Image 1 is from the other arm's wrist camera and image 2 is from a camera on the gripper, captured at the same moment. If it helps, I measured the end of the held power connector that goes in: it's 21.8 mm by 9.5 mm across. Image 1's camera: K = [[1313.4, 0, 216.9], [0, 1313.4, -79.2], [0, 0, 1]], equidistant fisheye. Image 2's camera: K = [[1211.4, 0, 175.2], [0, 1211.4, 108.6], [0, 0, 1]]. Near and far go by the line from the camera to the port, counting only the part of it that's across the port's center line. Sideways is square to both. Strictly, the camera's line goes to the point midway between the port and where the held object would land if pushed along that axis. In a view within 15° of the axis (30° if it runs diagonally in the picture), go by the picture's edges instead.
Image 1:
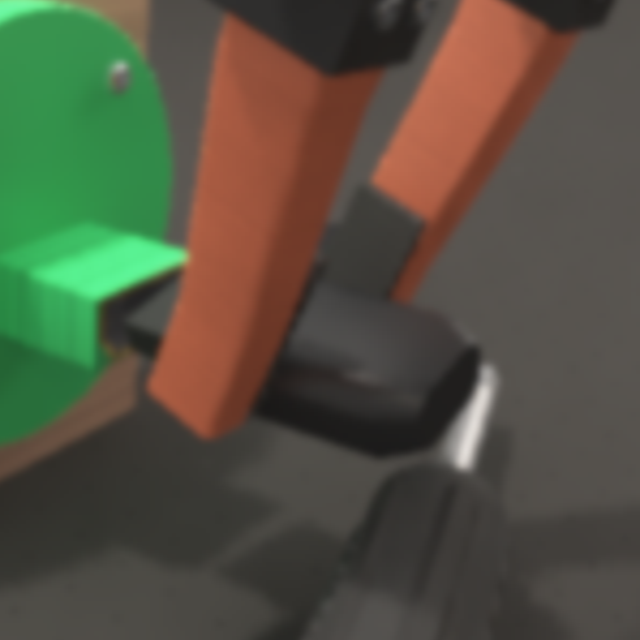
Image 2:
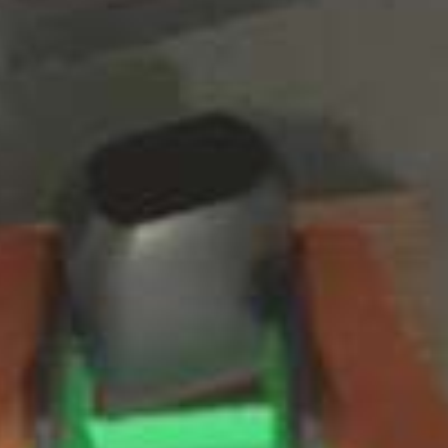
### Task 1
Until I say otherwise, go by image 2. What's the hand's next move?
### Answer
Swing the held power connector's back end 4° to the left, pivoting on its tip. Roll it 16° clockwise, as seen from its back end. Move the held power connector 2 mm away from the viewer. Then push it straight in.
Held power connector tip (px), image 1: (172, 309)
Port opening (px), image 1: (146, 311)
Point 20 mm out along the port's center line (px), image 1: (249, 344)
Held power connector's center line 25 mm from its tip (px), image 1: (299, 351)
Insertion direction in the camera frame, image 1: [-0.82, -0.10, 0.56]
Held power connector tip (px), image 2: (175, 367)
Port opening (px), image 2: (176, 370)
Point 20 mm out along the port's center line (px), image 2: (166, 305)
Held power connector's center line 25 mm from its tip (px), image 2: (175, 284)
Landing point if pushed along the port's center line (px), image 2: (178, 382)
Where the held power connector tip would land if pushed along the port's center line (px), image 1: (147, 301)
